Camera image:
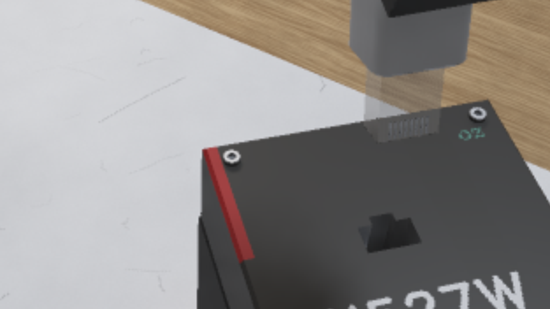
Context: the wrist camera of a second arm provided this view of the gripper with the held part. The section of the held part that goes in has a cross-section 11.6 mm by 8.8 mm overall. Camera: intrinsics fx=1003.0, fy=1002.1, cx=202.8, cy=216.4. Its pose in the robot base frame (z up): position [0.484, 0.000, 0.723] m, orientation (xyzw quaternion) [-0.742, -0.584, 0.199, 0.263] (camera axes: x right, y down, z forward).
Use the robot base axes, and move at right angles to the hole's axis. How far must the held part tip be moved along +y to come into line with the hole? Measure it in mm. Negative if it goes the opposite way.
5
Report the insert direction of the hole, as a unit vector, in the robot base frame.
[0.00, 0.00, -1.00]
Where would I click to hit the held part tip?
(400, 129)
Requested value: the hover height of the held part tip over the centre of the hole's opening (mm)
35 mm
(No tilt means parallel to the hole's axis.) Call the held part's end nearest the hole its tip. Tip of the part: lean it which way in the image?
Left
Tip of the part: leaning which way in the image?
Right
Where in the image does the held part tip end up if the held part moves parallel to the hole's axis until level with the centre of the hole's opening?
(372, 246)
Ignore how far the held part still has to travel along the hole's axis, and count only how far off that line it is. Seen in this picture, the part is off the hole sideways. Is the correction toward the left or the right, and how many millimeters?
Toward the right, 3 mm
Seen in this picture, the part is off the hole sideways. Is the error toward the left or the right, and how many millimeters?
Toward the left, 3 mm
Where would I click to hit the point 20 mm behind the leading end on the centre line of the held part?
(408, 27)
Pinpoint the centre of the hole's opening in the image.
(389, 235)
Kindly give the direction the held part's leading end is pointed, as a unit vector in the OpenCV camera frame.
[0.05, 0.81, 0.58]
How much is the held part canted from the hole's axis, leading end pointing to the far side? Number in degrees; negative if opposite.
-14.4
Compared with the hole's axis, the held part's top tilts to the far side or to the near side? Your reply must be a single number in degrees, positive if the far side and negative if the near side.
14.4
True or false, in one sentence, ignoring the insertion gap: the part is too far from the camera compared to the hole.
False, it is not too far from the camera.
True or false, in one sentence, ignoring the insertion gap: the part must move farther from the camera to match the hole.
True, it must move farther from the camera.
